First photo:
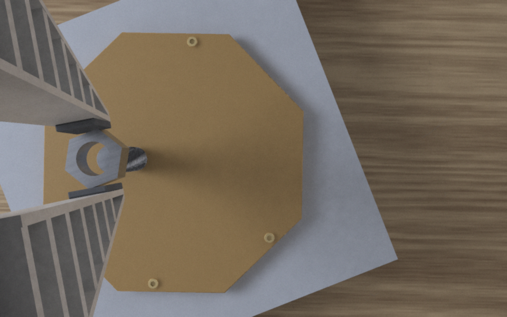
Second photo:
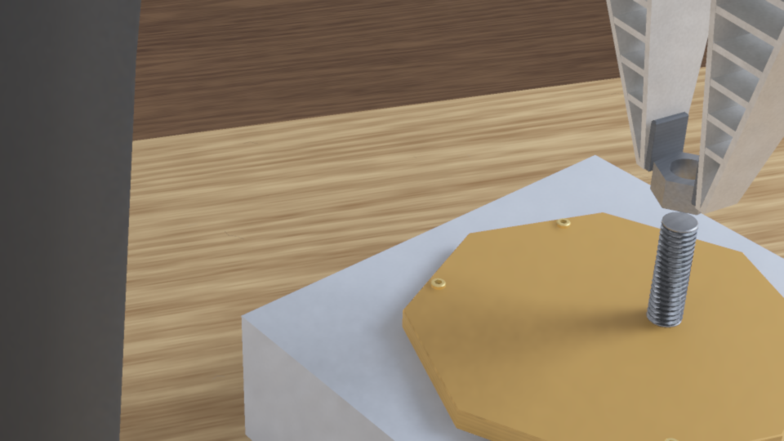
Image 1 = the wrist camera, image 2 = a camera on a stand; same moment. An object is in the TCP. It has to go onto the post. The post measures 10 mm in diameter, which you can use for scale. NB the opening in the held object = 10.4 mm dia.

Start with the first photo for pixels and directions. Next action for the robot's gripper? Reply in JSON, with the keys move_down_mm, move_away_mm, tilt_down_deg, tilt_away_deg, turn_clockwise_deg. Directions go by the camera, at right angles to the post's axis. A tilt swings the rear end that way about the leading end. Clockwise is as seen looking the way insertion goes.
{"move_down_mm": 0.1, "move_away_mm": 0.0, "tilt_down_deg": 0, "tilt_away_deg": 0, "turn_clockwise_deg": 0}
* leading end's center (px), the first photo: (102, 158)
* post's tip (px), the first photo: (110, 159)
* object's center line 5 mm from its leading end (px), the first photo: (97, 158)
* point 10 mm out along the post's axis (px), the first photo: (100, 159)
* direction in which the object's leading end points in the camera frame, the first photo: [0.00, 0.00, 1.00]
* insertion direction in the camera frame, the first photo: [0.00, 0.00, 1.00]
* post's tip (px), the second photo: (680, 221)
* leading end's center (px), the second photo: (684, 196)
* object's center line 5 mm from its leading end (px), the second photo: (687, 180)
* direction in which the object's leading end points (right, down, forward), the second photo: [-0.03, 0.84, 0.55]
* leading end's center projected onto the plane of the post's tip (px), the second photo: (680, 221)
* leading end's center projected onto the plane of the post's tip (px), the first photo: (110, 158)
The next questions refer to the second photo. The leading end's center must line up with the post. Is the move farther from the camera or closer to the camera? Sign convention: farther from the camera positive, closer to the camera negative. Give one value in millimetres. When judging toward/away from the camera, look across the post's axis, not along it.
0.1
